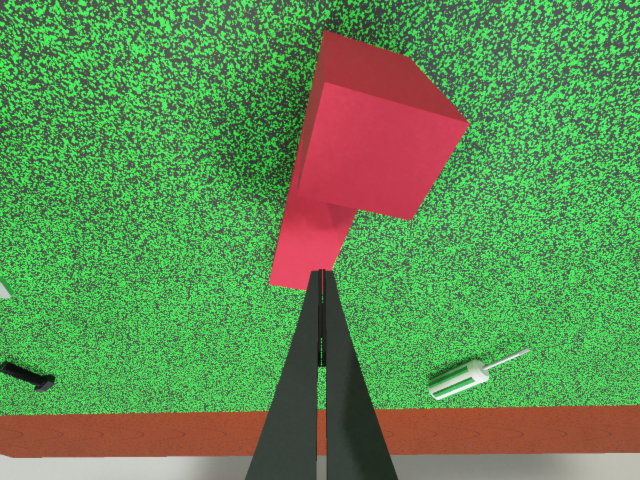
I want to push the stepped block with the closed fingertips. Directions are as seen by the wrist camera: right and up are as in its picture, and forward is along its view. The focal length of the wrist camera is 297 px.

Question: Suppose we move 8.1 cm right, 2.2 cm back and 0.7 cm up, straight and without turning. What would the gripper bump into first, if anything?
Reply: Nothing

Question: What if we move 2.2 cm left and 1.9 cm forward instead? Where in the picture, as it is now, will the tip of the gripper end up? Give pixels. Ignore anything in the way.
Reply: (280, 273)
